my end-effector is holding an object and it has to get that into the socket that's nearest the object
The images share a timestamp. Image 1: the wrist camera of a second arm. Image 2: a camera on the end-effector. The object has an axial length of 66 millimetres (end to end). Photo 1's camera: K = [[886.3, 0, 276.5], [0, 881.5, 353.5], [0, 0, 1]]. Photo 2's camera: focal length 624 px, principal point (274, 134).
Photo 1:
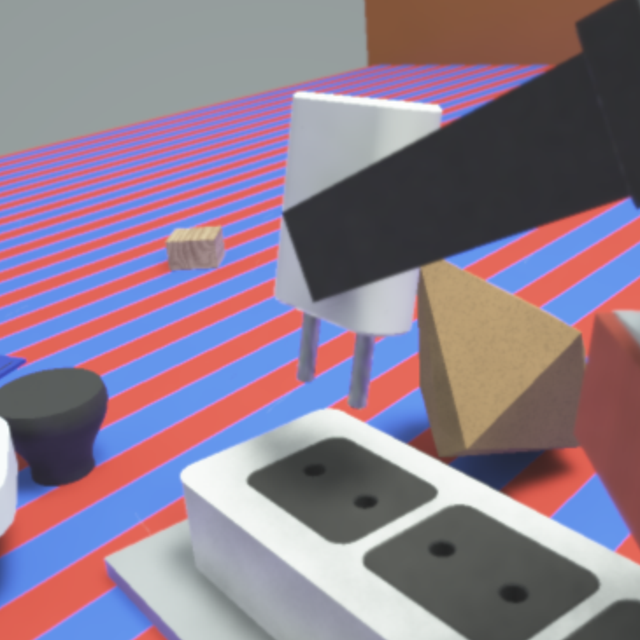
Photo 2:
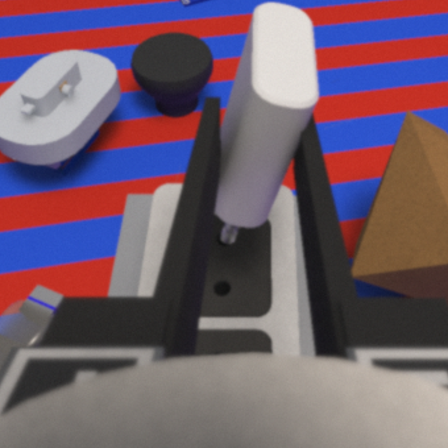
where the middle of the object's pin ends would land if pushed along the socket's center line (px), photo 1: (336, 476)
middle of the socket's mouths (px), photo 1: (339, 485)
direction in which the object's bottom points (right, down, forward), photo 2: [-0.25, 0.67, 0.70]

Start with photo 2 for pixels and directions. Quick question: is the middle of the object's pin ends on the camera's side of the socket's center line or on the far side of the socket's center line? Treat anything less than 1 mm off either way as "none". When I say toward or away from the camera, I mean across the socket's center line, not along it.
far side

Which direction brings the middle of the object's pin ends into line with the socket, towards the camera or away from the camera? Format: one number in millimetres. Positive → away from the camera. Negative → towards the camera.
-3.3
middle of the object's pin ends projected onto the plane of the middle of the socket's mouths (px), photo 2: (230, 253)
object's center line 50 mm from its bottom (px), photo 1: (355, 175)
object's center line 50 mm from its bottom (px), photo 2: (268, 97)
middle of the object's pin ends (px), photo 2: (228, 212)
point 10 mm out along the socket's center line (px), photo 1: (336, 448)

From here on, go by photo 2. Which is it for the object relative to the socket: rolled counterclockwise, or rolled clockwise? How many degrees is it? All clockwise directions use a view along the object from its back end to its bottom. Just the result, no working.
0 degrees

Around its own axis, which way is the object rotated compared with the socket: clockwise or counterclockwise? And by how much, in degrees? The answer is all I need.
0 degrees
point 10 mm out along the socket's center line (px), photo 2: (222, 245)
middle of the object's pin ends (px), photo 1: (329, 393)
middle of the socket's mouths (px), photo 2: (223, 262)

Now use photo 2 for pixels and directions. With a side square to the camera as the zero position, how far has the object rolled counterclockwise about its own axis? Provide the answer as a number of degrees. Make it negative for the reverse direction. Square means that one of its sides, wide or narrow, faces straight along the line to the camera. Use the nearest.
+13

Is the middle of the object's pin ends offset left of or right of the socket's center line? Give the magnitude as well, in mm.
right, 2.4 mm
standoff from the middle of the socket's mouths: 22.6 mm

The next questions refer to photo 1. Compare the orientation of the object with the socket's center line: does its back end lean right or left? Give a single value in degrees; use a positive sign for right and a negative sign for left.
+11

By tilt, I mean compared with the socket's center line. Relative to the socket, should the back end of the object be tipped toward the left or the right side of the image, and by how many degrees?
Toward the left side, 11 degrees
